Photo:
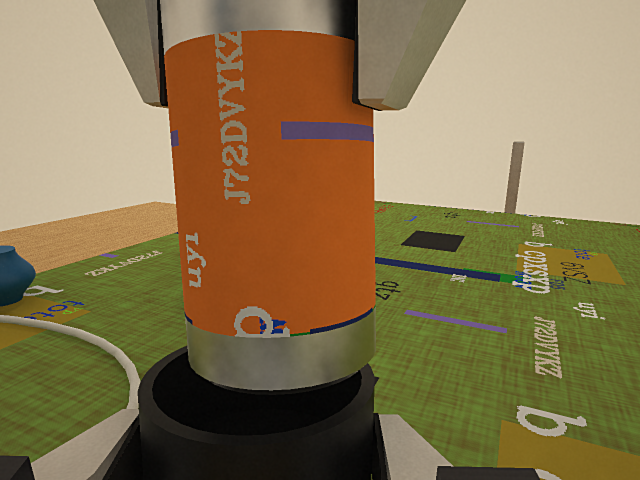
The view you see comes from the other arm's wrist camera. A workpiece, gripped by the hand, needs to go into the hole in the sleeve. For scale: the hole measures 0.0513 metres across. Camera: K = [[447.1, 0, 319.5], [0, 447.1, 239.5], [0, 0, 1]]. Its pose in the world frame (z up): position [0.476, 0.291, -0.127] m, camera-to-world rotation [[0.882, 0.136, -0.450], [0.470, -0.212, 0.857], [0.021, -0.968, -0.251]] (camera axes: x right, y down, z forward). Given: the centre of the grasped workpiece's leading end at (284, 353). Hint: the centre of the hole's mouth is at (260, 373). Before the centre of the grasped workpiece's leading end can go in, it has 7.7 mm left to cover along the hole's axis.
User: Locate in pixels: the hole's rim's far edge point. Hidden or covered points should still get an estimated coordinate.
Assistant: (261, 334)
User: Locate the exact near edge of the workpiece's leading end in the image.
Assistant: (287, 394)
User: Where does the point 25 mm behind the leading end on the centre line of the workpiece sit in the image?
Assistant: (279, 250)
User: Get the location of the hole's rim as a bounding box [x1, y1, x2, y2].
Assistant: [152, 334, 361, 435]
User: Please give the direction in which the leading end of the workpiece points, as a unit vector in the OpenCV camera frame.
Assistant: [0.03, 0.99, 0.15]
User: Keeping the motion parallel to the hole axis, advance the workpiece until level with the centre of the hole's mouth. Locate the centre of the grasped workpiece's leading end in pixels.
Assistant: (284, 383)
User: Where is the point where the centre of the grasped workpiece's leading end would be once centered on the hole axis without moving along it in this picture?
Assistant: (259, 345)
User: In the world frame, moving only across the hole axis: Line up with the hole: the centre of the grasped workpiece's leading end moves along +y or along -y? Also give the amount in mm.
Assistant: 1 mm +y
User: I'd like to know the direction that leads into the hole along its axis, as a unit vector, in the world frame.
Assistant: [0.04, -0.06, -1.00]
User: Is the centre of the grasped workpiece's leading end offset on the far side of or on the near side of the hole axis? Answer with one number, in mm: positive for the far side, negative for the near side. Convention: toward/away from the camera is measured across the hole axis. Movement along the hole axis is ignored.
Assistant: -5
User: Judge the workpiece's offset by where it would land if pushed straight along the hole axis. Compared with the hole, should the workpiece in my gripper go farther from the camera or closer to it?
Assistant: It should go farther from the camera.
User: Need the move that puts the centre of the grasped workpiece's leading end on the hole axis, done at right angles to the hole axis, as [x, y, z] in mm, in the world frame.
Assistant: [-7.9, 1.2, -0.4]
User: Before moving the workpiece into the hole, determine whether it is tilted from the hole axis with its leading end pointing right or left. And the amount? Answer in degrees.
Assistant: 2.1 degrees right
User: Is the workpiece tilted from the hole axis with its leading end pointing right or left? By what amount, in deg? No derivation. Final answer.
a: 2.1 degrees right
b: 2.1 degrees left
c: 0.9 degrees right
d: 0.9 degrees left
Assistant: a
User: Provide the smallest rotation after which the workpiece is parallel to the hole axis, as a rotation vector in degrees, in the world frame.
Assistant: [0, 3, 0]
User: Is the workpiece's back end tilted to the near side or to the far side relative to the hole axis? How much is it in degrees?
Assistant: 1.7 degrees to the far side
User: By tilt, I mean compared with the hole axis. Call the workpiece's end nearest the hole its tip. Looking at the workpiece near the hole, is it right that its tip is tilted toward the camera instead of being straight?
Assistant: Yes
